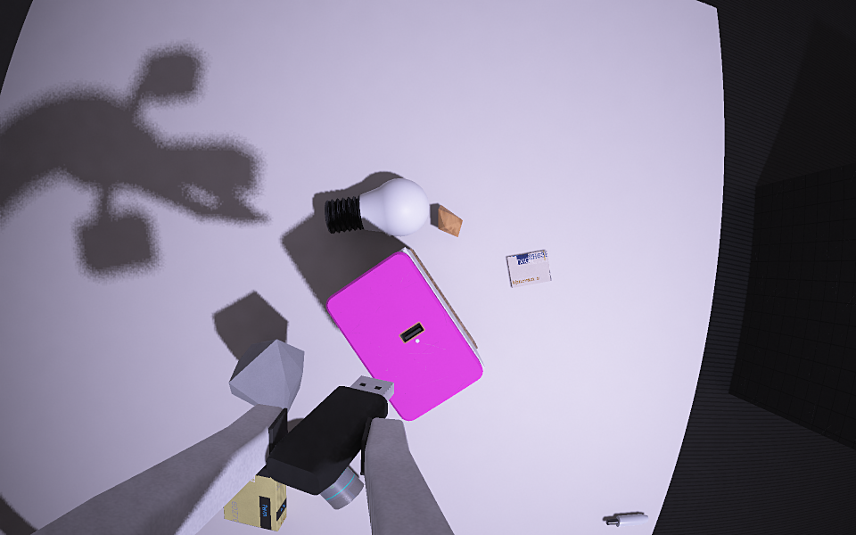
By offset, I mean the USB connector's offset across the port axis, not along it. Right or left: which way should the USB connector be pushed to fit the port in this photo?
It should be pushed to the right.

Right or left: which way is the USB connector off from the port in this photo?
It's off to the left.

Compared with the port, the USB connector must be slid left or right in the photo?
Right

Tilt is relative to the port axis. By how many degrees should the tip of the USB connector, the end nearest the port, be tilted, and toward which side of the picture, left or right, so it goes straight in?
17° to the left

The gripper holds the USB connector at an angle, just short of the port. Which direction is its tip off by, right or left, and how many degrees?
Right, 17 degrees

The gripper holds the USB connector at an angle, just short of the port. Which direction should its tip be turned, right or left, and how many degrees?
Left, 17 degrees

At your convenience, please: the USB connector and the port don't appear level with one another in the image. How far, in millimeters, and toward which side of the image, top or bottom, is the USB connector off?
Toward the bottom, 4.1 mm

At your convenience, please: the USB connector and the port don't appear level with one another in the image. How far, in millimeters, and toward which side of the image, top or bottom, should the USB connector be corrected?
Toward the top, 4.1 mm

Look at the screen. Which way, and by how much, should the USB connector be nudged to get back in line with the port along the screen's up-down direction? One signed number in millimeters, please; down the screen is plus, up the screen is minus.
-4.1 mm

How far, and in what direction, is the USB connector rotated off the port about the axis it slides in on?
38 degrees clockwise

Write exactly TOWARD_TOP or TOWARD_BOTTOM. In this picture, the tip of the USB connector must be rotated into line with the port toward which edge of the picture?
TOWARD_BOTTOM

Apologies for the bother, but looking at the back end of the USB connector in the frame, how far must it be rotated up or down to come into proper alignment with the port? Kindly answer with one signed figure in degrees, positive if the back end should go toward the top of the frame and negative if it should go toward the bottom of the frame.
+13°

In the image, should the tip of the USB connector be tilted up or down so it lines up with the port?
down
